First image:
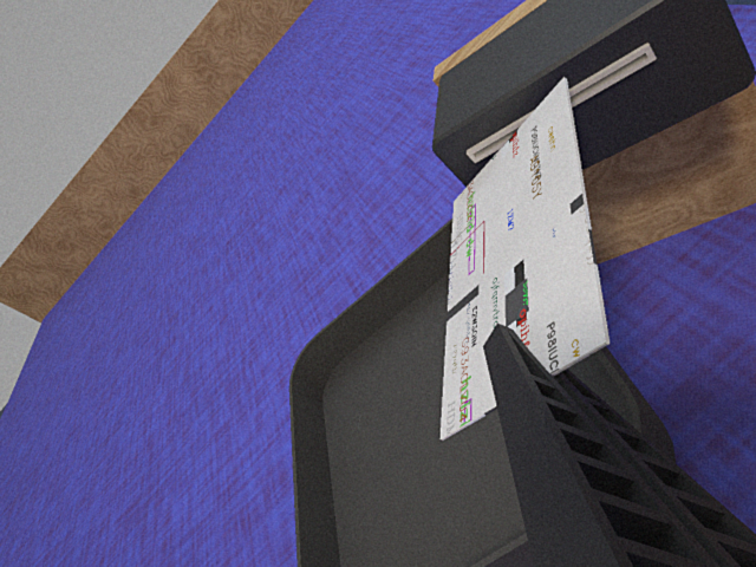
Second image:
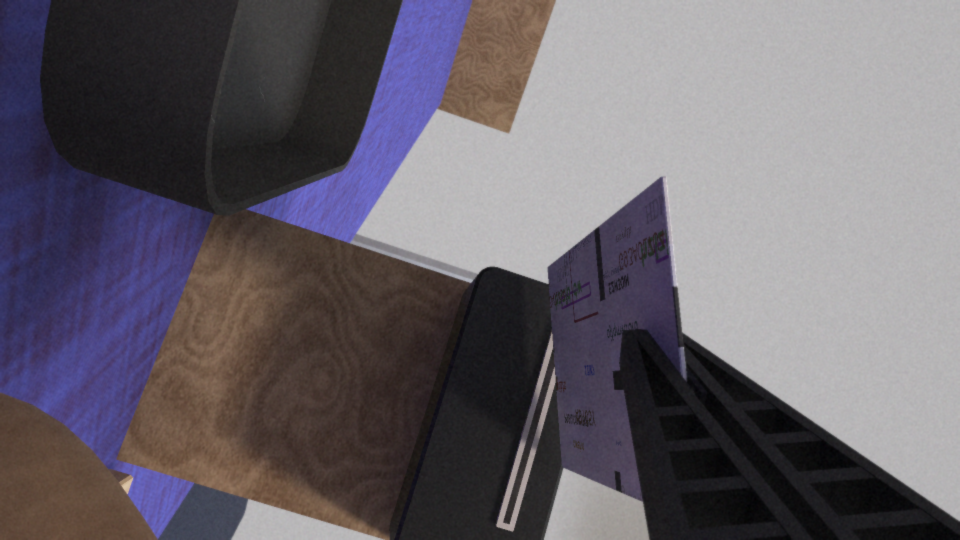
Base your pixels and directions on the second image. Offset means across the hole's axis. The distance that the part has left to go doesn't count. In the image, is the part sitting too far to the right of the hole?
Yes
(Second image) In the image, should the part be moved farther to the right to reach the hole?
No
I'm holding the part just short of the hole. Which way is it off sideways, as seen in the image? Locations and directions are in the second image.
Right.
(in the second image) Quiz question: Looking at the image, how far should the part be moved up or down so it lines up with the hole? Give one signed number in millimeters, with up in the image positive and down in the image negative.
-15.5 mm
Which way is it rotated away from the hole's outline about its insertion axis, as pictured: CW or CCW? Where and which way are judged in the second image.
CCW
